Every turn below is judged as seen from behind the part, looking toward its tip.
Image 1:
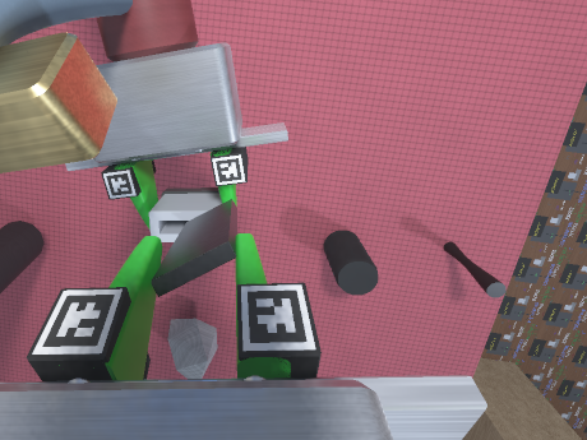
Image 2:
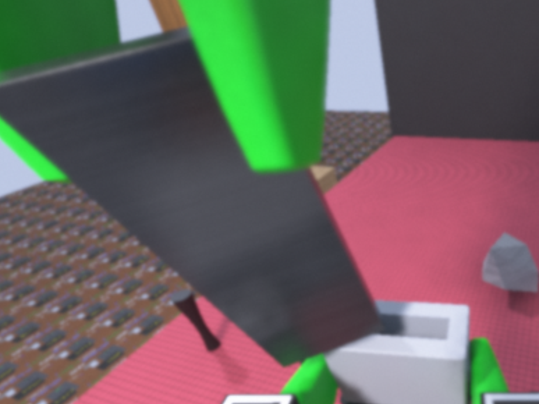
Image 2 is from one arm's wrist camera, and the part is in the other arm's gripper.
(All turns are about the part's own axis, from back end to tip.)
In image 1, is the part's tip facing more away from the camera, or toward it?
Away

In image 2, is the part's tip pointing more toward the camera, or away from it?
Away

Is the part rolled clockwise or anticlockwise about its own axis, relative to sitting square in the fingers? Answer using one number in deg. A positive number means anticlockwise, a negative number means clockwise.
25
